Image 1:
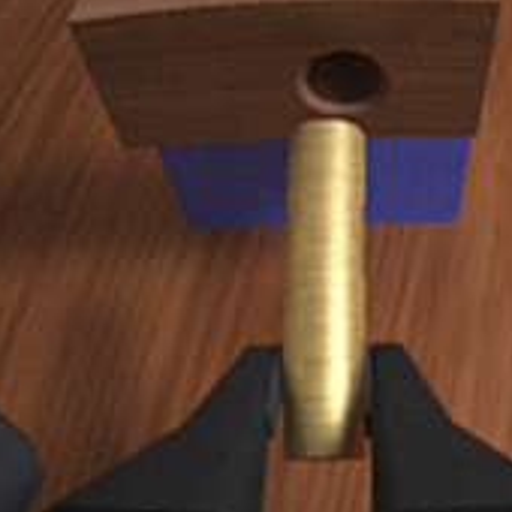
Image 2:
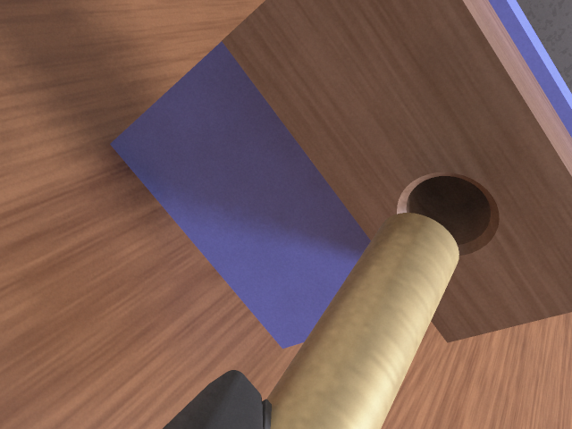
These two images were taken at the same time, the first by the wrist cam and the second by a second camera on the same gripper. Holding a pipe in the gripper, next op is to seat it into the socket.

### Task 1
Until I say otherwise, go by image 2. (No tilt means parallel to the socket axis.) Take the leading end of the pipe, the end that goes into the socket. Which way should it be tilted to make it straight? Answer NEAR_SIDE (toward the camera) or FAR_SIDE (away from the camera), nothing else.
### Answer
FAR_SIDE

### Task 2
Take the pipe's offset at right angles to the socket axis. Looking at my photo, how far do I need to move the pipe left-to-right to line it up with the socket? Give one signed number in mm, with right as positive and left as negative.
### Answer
+3 mm

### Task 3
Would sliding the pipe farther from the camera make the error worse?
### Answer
No

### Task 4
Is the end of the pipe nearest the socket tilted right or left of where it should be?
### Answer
right
